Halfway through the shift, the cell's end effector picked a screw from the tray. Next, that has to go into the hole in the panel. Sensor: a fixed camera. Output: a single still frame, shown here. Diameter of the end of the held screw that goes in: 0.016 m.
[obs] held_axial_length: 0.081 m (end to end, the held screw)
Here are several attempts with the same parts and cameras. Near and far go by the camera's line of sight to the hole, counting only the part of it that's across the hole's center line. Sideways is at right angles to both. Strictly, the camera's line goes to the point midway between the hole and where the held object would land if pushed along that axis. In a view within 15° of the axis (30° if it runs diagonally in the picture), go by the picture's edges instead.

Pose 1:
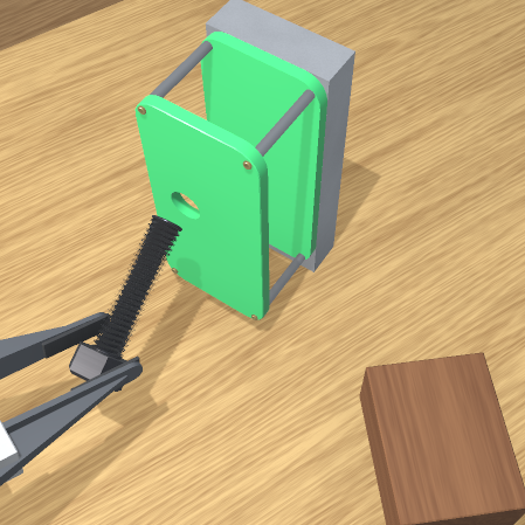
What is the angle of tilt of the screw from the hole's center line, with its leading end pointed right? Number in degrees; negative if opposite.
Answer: -17
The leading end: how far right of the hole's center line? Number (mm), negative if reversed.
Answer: -1
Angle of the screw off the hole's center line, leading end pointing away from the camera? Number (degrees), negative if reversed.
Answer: -18
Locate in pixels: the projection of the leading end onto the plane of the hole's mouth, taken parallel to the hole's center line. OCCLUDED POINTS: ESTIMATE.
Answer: [185, 202]
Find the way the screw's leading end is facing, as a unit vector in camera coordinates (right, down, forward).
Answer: [0.41, -0.91, 0.09]

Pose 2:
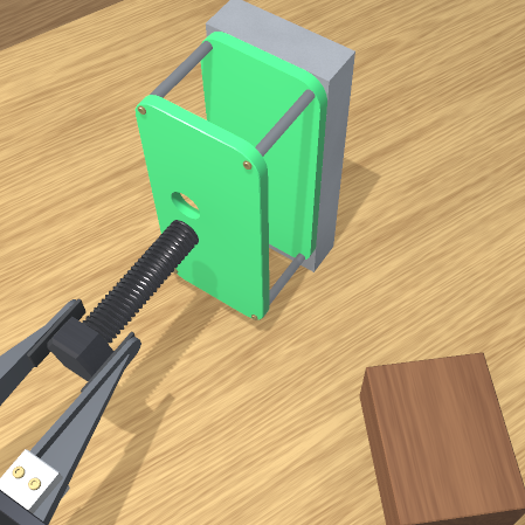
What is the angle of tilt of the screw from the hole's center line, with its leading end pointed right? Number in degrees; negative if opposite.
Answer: 0
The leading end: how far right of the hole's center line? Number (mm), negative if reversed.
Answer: 8
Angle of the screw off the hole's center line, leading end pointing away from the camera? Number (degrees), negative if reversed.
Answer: 0
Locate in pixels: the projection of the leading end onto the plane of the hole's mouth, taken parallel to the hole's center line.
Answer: [202, 213]
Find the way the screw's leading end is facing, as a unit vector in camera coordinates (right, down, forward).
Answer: [0.55, -0.71, 0.44]

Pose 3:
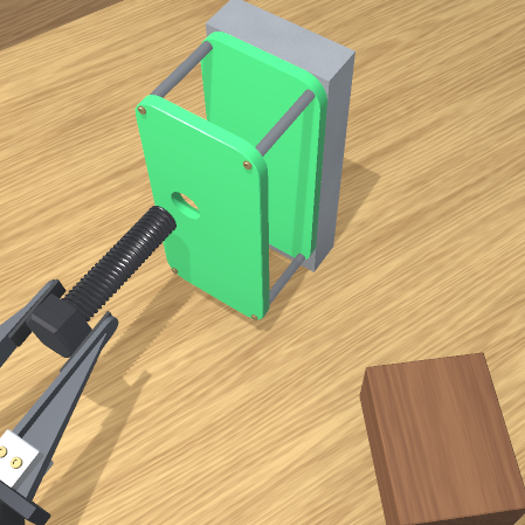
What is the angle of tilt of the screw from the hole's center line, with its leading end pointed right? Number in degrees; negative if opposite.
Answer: 1
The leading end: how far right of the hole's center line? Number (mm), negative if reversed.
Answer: -4
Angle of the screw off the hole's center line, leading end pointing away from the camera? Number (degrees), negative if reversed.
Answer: 2
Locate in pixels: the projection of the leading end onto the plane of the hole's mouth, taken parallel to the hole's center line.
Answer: [175, 205]
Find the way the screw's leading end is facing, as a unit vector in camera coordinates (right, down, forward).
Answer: [0.55, -0.69, 0.48]

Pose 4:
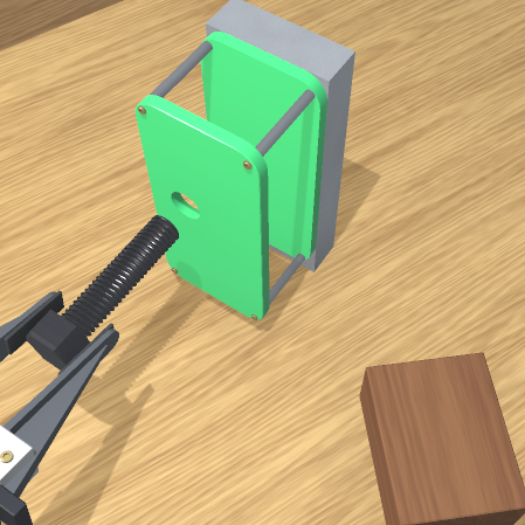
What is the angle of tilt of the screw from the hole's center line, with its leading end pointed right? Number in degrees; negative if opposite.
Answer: 0
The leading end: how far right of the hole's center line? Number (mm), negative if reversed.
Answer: 0
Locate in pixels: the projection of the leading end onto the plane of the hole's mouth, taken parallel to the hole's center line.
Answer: [185, 205]
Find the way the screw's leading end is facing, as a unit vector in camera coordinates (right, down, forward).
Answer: [0.55, -0.70, 0.44]

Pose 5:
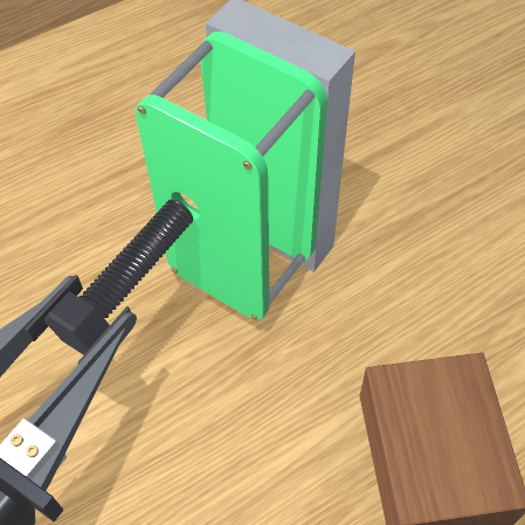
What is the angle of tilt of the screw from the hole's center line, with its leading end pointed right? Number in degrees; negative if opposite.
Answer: 0
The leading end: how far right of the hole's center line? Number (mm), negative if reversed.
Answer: 0
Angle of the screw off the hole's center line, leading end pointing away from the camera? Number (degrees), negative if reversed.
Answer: 0
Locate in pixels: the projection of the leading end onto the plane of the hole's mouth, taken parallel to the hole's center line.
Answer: [185, 205]
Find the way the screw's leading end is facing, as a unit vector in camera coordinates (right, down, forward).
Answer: [0.55, -0.71, 0.44]

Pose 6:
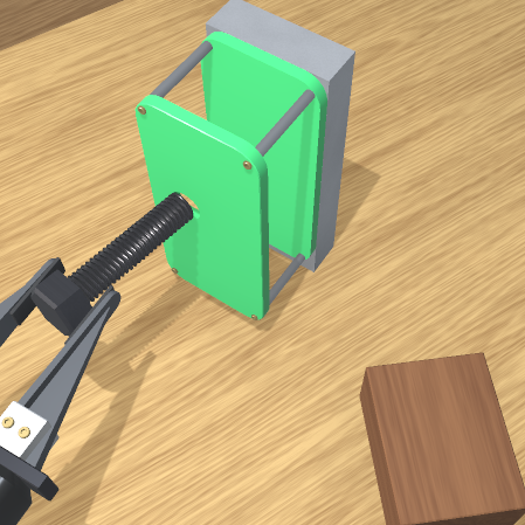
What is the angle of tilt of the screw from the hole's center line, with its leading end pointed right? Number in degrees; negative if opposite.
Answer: 8
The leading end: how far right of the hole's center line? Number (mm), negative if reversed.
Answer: -1
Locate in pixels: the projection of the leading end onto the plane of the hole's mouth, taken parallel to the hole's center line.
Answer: [184, 203]
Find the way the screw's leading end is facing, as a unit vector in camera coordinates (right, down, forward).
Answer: [0.65, -0.62, 0.44]

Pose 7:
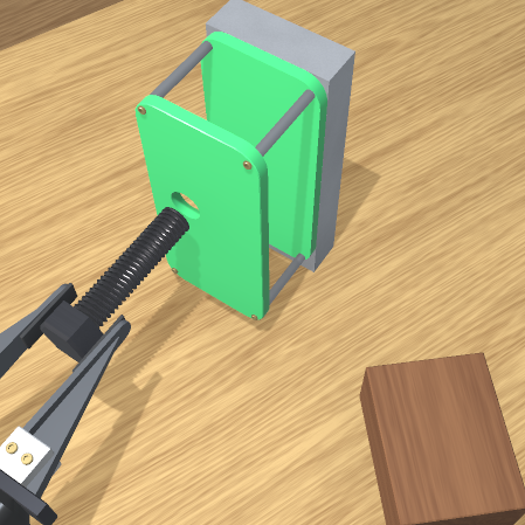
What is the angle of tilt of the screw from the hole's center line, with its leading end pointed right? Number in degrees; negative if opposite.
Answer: 0
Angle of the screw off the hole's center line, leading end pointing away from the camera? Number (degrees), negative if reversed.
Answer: -2
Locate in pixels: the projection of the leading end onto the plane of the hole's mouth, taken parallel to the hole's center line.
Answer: [185, 209]
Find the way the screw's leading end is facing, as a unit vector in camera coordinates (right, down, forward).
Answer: [0.57, -0.71, 0.41]

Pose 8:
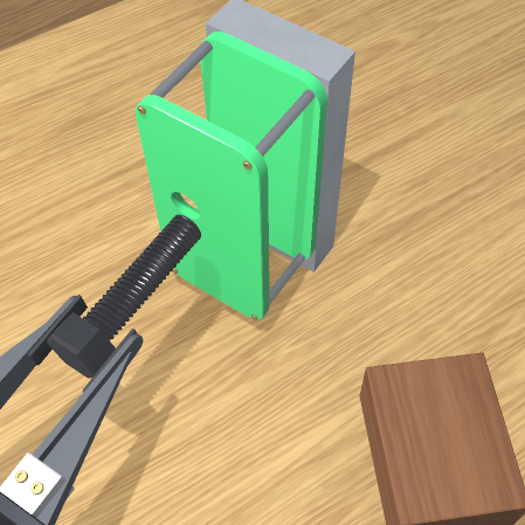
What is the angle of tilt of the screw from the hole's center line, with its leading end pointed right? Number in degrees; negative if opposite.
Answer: 0
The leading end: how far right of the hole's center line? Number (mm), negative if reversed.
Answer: 7
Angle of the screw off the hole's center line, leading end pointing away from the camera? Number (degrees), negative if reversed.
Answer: 0
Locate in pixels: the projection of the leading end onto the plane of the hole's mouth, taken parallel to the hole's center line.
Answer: [205, 207]
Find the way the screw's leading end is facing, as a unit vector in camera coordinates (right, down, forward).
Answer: [0.55, -0.71, 0.44]
